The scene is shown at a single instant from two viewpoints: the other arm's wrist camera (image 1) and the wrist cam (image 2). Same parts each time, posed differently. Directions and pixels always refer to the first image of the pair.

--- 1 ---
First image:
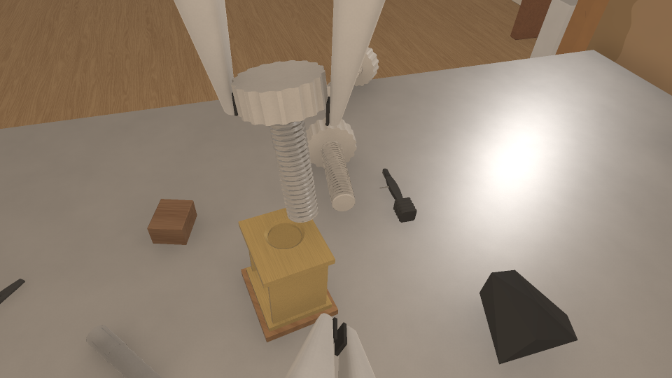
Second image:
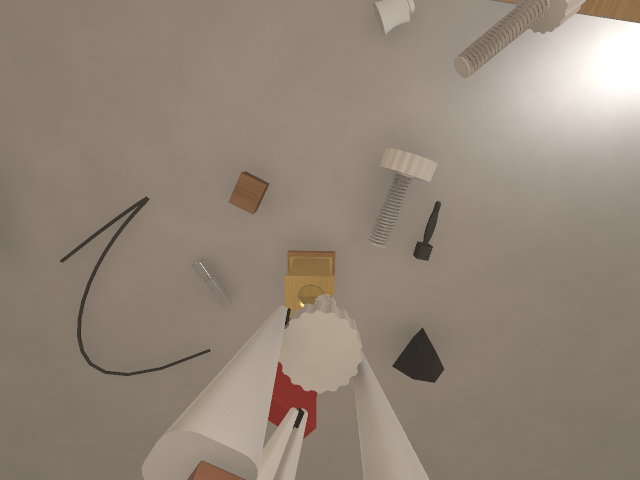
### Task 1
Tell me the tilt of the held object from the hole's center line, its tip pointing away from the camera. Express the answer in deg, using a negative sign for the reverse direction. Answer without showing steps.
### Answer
-11
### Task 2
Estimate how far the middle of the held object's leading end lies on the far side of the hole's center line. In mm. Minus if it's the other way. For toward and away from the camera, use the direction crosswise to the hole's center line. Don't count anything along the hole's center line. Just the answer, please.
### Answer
+4
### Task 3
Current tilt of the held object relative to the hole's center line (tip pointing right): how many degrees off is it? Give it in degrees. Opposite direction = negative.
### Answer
+7
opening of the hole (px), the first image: (284, 233)

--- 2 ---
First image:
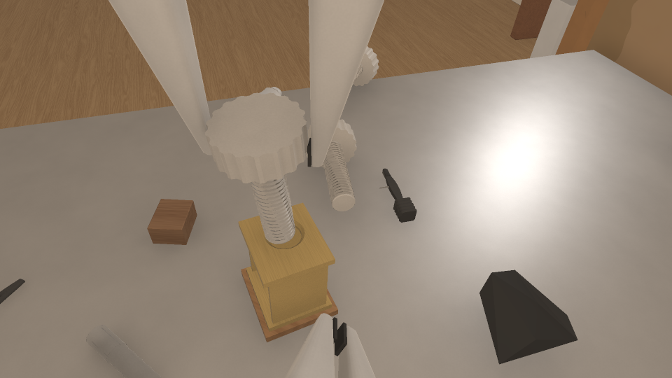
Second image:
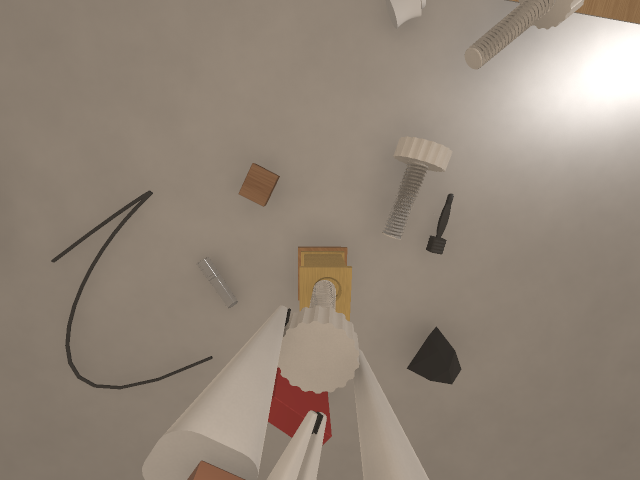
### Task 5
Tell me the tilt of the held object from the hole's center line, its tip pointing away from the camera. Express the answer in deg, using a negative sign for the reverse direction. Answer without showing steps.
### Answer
+4
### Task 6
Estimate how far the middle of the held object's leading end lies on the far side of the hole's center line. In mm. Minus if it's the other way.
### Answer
0
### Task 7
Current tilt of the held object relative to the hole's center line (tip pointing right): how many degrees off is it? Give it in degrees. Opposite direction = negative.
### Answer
+5
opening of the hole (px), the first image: (284, 233)

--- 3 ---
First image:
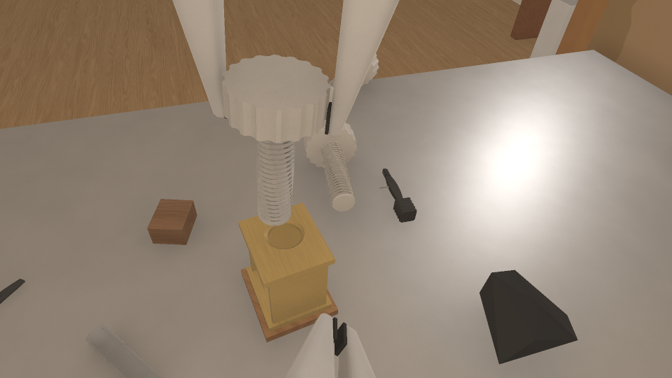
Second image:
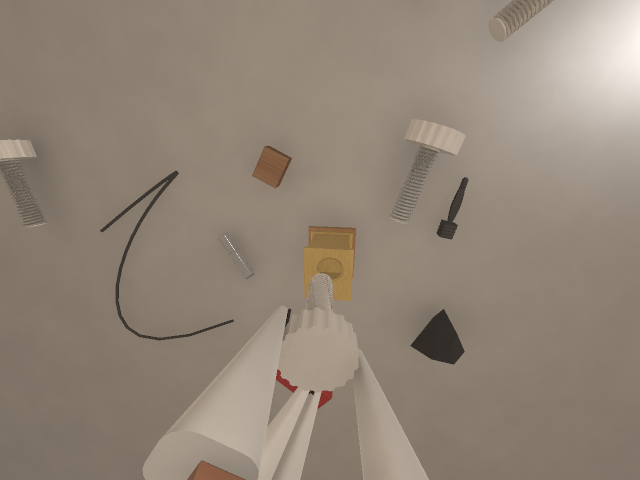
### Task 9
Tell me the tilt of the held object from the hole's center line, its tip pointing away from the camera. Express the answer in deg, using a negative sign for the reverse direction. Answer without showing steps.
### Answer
+1
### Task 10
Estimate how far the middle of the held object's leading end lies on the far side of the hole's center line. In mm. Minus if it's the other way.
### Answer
-4
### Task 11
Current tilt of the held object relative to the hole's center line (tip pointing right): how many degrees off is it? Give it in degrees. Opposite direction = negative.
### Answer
-4
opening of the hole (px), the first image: (284, 233)

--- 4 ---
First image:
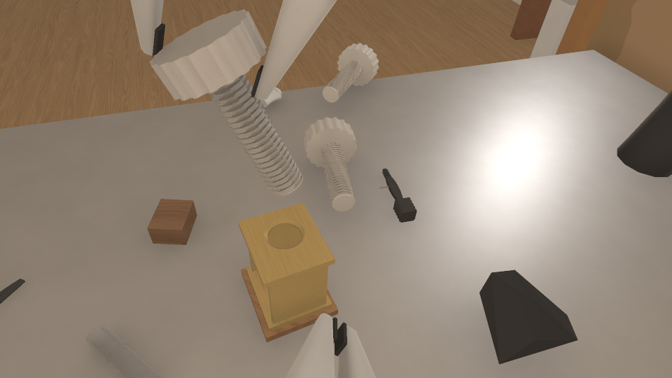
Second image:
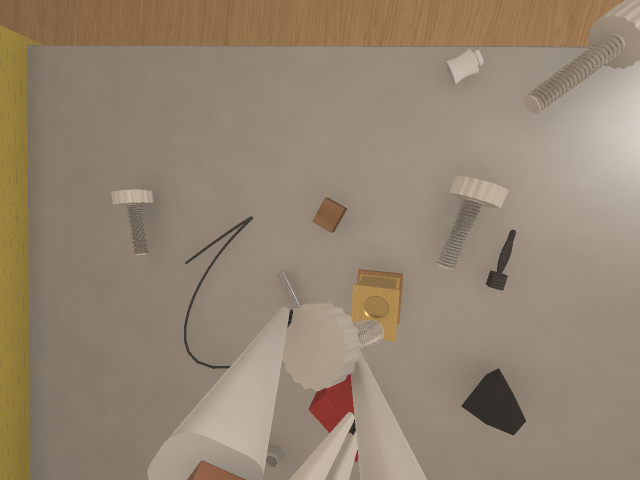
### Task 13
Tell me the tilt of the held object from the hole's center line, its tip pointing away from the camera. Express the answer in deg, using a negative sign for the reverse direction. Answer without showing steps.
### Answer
-8
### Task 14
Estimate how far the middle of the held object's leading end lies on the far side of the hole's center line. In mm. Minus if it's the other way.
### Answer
-4
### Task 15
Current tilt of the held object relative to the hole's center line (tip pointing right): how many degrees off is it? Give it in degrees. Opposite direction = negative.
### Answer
+24
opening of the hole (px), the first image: (284, 233)

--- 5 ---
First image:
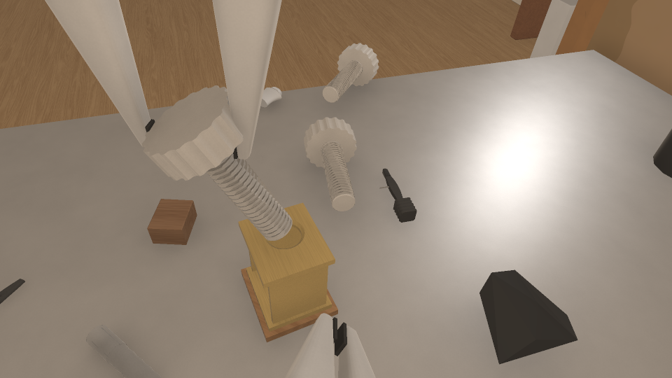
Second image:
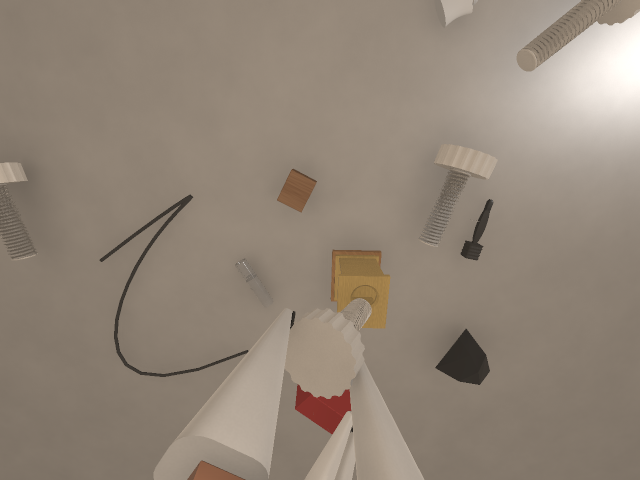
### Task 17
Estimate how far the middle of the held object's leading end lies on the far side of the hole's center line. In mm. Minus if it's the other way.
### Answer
-6
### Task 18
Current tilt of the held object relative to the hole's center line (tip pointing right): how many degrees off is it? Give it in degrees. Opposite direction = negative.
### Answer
+27
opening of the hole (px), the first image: (284, 233)
